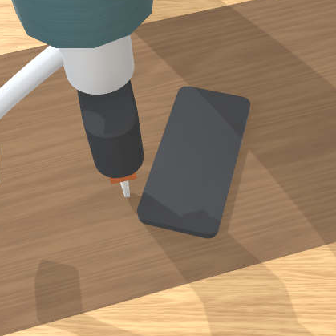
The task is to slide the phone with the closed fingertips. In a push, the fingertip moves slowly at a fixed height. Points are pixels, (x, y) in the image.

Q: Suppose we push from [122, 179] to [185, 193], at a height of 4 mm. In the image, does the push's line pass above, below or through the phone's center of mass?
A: Below it

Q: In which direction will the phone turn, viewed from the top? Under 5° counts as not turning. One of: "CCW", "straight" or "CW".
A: CCW
